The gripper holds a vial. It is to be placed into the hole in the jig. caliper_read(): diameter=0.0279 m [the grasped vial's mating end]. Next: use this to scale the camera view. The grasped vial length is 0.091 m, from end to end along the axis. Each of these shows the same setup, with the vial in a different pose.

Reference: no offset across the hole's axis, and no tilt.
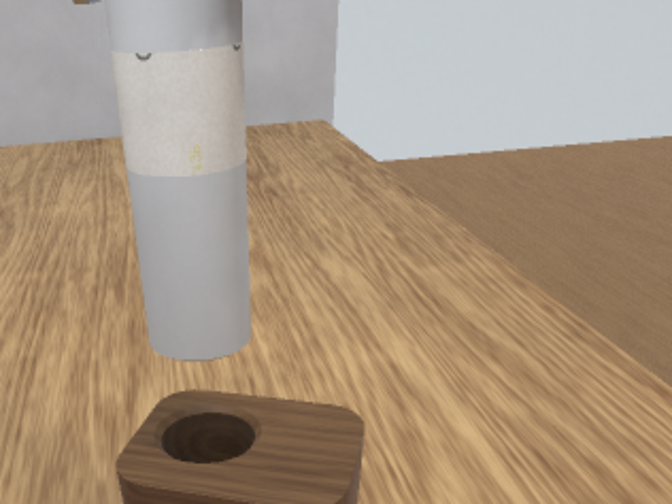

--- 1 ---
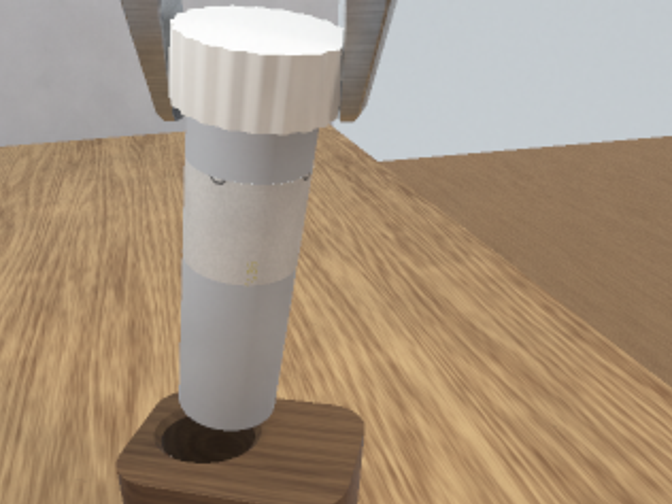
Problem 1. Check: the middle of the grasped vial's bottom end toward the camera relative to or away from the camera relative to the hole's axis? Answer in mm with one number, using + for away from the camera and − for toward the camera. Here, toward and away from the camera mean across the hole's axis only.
-1
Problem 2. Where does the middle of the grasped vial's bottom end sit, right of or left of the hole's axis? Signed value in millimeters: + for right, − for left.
6
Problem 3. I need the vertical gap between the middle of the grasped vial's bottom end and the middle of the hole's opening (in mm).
11 mm

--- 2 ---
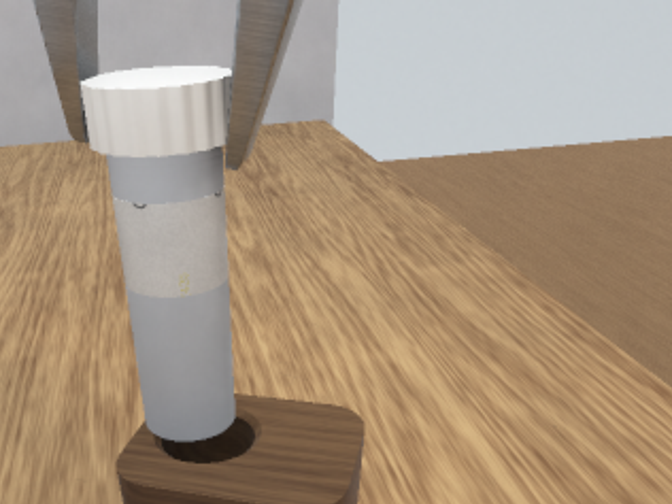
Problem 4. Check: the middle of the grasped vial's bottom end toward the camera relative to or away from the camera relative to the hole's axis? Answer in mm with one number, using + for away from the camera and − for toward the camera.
8
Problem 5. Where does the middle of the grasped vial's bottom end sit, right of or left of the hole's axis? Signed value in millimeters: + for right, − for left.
-5
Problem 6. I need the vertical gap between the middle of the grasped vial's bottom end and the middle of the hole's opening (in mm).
0 mm

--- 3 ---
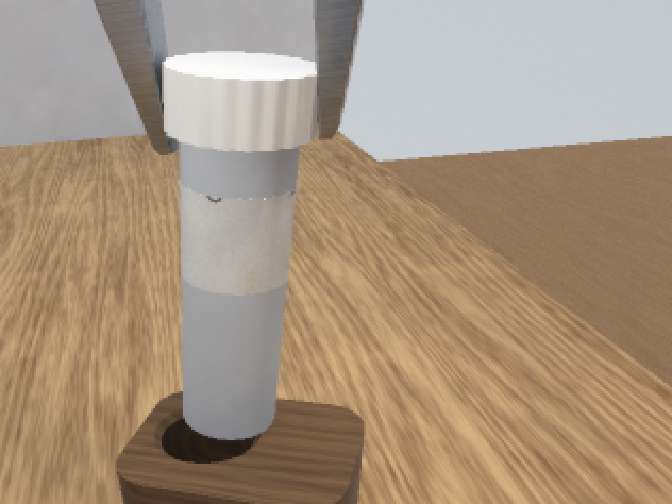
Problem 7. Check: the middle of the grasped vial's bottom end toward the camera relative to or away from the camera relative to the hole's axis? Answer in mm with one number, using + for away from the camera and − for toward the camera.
5
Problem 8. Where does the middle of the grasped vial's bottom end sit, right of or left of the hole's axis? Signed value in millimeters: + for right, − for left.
7
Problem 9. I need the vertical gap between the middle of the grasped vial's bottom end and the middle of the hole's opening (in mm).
2 mm

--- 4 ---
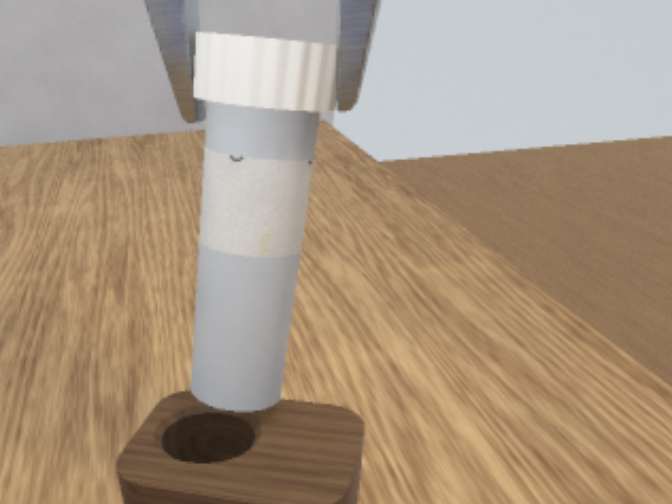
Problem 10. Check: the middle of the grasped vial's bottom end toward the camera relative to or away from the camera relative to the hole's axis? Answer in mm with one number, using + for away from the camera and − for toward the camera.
11
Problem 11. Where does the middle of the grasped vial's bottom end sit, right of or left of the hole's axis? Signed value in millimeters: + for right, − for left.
9
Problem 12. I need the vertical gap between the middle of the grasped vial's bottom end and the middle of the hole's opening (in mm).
6 mm

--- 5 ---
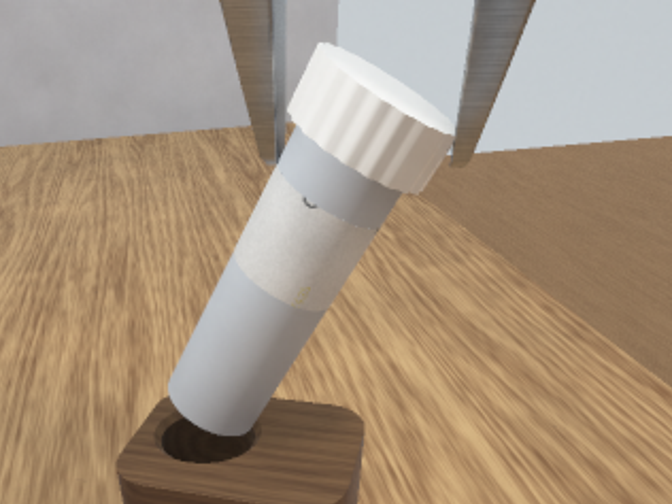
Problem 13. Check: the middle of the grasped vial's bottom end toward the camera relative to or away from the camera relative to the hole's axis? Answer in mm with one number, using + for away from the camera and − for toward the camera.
1
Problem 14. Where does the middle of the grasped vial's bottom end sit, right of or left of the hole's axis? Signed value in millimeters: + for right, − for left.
1
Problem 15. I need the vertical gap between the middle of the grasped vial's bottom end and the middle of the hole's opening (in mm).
8 mm

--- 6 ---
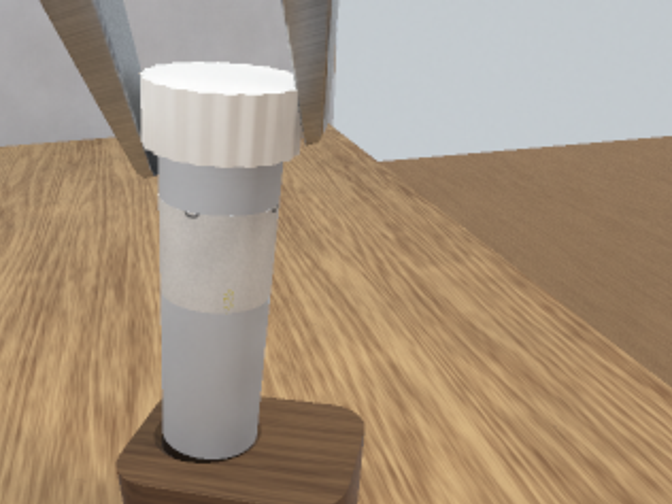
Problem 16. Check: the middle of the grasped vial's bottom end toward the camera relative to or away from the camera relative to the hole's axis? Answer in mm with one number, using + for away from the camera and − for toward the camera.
-3
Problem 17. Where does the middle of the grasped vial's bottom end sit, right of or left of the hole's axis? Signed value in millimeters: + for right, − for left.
1
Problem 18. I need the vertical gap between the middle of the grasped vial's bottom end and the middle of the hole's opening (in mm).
1 mm

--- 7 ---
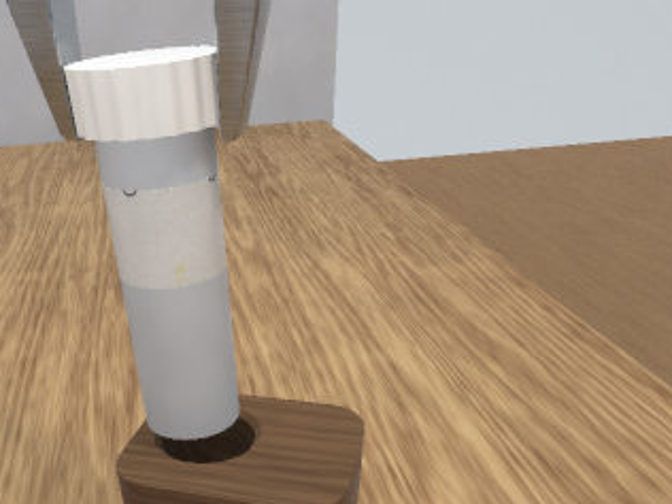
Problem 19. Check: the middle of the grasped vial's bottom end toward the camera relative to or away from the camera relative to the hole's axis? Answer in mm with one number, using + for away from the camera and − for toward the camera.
2
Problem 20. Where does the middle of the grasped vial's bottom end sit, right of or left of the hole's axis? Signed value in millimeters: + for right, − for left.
-4
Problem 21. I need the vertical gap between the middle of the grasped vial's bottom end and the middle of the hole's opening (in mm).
4 mm
